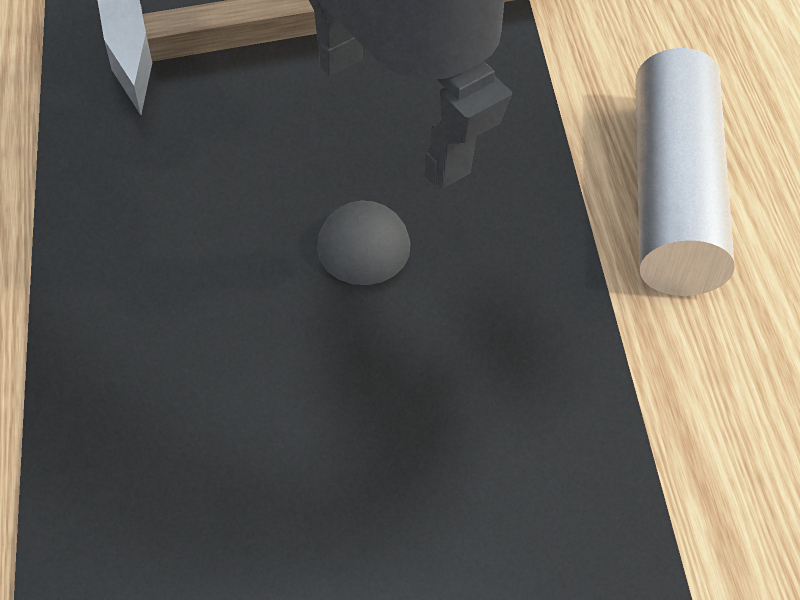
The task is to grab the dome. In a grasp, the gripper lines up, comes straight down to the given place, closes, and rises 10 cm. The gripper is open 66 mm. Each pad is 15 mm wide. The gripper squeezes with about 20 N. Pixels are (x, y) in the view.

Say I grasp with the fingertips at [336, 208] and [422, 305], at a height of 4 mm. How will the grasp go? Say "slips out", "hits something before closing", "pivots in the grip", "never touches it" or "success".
success

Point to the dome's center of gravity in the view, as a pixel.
[363, 236]
